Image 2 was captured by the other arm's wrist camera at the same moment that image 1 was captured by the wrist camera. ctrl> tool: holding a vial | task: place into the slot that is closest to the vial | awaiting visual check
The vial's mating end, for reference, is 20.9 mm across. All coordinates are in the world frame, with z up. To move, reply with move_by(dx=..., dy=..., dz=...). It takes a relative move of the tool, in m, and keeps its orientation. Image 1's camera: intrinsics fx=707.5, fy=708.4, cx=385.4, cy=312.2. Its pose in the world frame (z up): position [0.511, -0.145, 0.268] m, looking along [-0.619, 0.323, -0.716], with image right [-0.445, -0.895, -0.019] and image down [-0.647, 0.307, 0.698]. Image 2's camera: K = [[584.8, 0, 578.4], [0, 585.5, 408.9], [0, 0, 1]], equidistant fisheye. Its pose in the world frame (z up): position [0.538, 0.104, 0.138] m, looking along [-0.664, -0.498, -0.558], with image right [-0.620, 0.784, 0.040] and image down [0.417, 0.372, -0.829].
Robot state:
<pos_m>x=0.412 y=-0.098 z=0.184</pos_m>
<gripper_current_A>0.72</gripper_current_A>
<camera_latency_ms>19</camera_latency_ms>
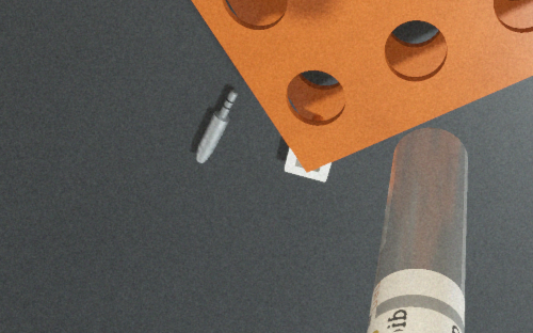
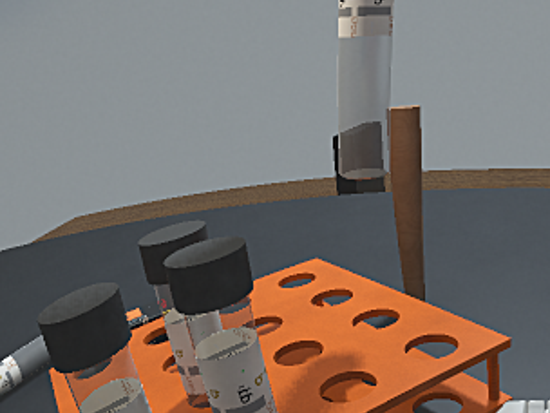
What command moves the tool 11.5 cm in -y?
move_by(dx=0.000, dy=-0.115, dz=0.000)
